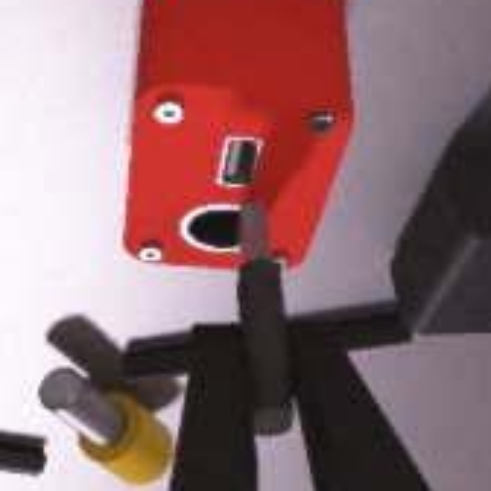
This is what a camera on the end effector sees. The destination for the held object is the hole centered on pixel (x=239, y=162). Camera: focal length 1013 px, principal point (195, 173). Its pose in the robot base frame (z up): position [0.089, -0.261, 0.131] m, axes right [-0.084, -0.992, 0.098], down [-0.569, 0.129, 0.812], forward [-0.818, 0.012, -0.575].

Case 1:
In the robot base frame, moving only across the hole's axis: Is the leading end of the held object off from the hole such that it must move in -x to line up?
no
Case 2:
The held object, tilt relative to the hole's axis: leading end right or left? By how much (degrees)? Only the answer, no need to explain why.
left, 5°
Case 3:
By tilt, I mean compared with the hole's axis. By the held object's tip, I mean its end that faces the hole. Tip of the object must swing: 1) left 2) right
2
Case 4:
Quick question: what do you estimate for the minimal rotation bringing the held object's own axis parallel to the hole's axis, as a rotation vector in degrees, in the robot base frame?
[-5, 4, 0]
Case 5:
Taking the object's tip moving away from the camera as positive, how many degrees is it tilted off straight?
-4°
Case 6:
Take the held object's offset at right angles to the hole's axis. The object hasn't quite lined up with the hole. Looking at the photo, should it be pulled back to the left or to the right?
It should be pulled back to the left.
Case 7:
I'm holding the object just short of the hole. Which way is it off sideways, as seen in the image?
Right.
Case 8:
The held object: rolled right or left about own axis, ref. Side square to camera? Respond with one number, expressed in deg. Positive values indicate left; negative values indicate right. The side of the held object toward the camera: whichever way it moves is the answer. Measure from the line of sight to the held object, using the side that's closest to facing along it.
-5
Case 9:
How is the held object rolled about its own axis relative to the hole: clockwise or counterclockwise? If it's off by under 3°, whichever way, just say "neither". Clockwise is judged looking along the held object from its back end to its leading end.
counterclockwise
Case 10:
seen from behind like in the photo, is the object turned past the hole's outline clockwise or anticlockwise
anticlockwise
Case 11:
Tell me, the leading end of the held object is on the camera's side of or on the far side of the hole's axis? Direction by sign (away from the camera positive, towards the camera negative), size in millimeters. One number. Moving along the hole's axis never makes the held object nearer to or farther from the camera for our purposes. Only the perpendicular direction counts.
14.4
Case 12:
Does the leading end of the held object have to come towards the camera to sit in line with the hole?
yes
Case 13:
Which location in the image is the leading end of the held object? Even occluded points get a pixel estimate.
(251, 218)
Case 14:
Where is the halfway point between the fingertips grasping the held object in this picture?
(263, 338)
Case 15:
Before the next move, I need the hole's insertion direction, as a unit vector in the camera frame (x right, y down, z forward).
[0.03, -0.81, 0.59]
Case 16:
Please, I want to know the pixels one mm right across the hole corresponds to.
5.9
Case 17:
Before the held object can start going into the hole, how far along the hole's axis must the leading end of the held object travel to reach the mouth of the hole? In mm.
1.7 mm
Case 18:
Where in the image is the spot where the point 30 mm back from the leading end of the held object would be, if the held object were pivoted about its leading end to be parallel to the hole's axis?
(252, 373)
